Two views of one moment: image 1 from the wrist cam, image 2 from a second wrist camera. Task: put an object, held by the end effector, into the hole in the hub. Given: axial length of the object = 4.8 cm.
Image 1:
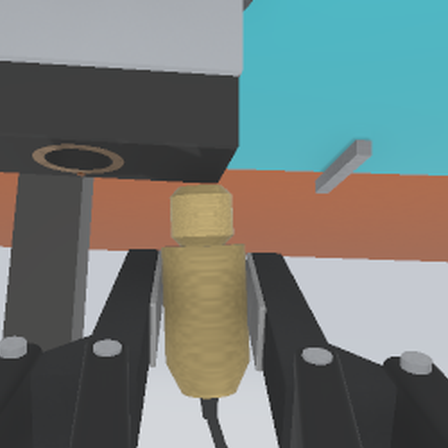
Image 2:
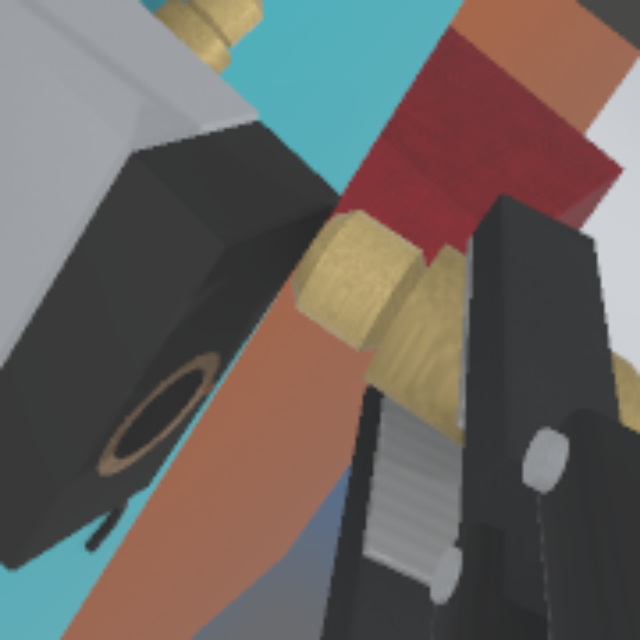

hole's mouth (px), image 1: [78, 159]
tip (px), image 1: [200, 186]
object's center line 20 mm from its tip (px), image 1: [203, 271]
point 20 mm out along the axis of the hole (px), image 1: [72, 248]
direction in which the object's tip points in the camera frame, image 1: [-0.04, -1.00, 0.07]
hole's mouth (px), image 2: [160, 413]
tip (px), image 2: [314, 249]
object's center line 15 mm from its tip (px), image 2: [412, 315]
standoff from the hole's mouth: 2.4 mm
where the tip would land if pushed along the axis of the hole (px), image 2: [301, 237]
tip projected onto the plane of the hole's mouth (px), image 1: [200, 177]
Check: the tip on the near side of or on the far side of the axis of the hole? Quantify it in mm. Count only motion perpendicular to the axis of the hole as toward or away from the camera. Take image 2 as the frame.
9.9 mm to the near side
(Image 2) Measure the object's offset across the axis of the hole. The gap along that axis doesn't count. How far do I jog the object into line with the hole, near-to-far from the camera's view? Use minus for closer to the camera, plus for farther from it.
+9.9 mm
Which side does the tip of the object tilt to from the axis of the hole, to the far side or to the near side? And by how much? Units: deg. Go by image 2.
6° to the near side
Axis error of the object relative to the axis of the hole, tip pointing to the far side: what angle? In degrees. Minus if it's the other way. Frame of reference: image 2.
-6
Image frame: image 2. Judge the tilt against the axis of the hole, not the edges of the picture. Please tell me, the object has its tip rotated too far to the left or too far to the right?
Too far to the left.
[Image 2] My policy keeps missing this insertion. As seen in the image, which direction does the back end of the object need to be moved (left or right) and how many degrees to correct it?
Left, 10 degrees
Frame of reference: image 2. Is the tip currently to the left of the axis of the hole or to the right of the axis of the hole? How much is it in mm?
27.9 mm right
